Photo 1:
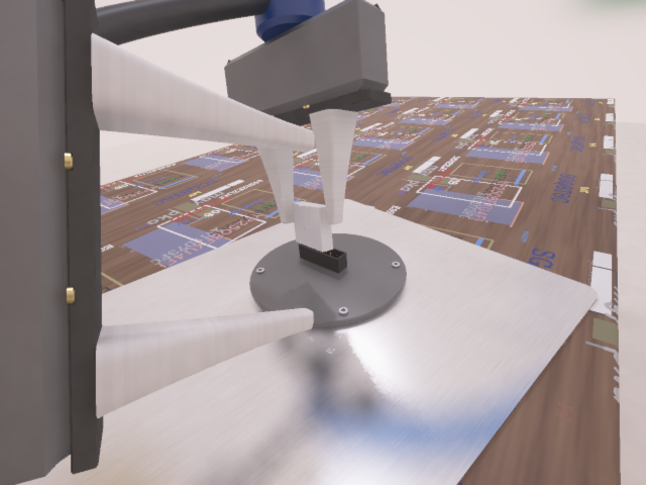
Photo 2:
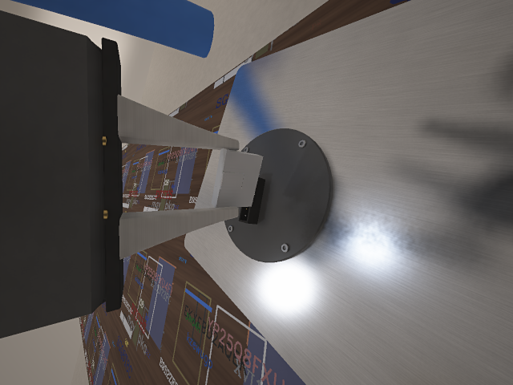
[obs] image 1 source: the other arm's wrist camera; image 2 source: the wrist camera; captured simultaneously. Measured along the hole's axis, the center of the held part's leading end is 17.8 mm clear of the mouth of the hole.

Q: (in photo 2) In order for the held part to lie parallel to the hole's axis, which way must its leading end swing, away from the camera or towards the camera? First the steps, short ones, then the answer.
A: If it were straight, the held part would be seen about 45° from end-on
It's seen about 55° from end-on
Its back end leans 55 - 45 = 10° away from the camera, so its leading end points towards the camera
=> away
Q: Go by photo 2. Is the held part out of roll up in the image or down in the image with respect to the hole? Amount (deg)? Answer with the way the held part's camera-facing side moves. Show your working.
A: Across its leading end, its midline runs from (248, 204) to (260, 155)
Matched to the hole, that would run from (252, 206) to (255, 155)
So it's rolled about 17° down in the image
=> down, 17°
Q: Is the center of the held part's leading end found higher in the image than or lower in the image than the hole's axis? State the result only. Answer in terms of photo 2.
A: higher
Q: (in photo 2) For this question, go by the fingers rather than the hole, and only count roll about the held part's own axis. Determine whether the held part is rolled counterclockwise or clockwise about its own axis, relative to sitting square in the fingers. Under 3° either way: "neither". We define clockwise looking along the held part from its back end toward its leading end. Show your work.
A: Across its leading end, its midline runs from (248, 204) to (260, 155)
Square in the fingers, that would run from (252, 206) to (255, 155)
So it's rolled about 17° clockwise
=> clockwise
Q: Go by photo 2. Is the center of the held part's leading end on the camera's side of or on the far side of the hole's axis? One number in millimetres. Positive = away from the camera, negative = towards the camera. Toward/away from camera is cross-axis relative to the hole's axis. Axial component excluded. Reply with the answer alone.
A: -20.6
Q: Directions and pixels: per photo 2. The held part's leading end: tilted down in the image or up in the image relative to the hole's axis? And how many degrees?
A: up, 11°
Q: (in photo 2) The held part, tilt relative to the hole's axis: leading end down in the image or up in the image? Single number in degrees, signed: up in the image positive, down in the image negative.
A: 11
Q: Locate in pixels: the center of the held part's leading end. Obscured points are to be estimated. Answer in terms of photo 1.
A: (313, 245)
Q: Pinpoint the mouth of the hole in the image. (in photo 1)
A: (321, 248)
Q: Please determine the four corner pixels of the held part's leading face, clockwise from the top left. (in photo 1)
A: (296, 241), (305, 239), (333, 249), (322, 252)
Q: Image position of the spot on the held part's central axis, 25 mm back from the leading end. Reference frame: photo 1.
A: (310, 210)
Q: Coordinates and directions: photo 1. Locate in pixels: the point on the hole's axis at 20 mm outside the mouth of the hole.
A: (319, 226)
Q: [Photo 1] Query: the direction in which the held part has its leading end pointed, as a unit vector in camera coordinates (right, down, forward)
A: [0.08, 0.96, 0.25]
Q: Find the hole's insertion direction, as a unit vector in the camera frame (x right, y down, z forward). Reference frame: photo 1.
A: [0.07, 0.87, 0.48]
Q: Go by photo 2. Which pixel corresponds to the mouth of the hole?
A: (247, 198)
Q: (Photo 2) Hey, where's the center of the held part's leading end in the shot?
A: (254, 180)
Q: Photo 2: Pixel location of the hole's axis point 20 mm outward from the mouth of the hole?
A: (230, 194)
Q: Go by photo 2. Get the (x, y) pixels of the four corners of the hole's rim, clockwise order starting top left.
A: (247, 177), (254, 177), (246, 221), (239, 219)
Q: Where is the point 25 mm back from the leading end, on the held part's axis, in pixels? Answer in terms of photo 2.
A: (224, 178)
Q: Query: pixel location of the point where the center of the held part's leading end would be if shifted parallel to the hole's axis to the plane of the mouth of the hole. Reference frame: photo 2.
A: (268, 185)
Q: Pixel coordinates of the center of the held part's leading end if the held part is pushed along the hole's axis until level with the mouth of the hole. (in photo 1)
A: (315, 266)
